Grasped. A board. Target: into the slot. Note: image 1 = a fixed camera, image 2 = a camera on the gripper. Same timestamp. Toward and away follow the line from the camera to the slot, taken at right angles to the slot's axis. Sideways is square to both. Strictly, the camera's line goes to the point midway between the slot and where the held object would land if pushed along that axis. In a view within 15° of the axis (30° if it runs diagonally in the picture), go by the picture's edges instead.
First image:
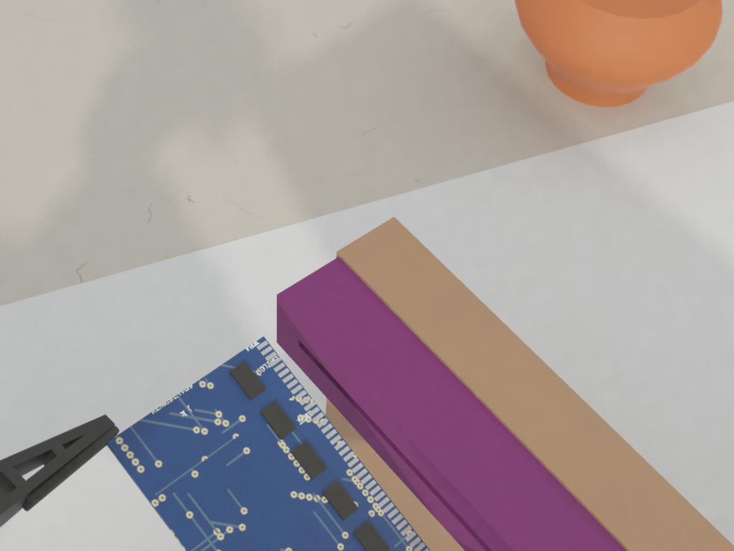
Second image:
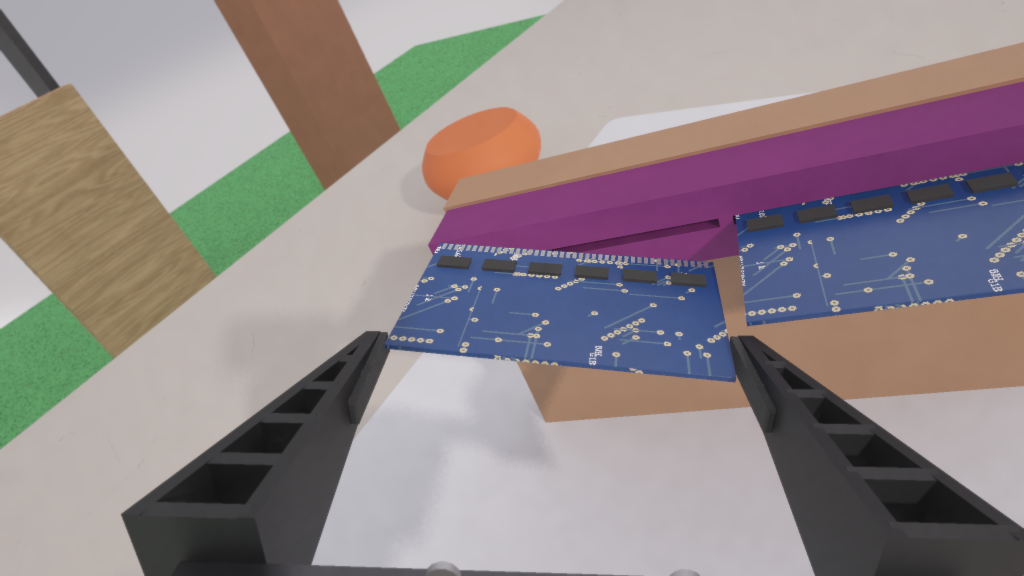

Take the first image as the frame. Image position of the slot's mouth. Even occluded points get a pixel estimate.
(390, 443)
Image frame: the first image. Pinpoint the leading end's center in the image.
(355, 456)
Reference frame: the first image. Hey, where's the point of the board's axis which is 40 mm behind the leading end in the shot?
(249, 540)
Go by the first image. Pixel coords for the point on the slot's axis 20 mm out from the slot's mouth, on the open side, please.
(337, 481)
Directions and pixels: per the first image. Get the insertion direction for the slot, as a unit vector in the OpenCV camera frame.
[0.77, -0.48, 0.42]
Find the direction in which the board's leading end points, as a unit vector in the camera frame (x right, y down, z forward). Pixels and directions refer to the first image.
[0.70, -0.48, 0.52]
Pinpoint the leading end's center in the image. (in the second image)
(572, 254)
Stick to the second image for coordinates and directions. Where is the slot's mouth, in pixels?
(584, 247)
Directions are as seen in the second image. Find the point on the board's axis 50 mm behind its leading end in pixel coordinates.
(555, 349)
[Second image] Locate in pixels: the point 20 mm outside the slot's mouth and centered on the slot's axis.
(576, 283)
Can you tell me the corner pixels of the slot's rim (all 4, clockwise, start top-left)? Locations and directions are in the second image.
(468, 264), (716, 218), (718, 227), (471, 271)
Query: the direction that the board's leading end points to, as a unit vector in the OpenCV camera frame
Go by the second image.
[0.16, -0.53, 0.83]
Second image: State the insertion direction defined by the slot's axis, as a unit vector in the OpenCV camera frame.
[0.21, -0.61, 0.76]
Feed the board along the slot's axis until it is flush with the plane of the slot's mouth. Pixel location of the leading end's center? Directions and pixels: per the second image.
(578, 231)
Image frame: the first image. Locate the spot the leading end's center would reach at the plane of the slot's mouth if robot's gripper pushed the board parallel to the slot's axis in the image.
(391, 431)
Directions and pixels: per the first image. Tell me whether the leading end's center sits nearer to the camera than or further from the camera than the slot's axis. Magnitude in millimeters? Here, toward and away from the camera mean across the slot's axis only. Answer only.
Nearer, 6.1 mm
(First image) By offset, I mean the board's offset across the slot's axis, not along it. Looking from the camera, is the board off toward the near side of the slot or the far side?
Near side
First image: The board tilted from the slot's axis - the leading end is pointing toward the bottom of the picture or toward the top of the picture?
Up
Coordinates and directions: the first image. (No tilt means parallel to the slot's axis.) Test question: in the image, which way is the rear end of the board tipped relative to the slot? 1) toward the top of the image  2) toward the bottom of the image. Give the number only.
2
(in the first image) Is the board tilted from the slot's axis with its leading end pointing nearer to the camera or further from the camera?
Further
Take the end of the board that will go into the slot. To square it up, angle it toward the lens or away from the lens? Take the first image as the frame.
Toward the lens
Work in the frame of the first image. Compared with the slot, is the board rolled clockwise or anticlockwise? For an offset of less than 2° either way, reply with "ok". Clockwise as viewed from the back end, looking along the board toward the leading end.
Clockwise
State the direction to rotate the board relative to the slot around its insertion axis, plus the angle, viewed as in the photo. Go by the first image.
counterclockwise, 19°
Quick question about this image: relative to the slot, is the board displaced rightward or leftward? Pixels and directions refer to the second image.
It's displaced leftward.
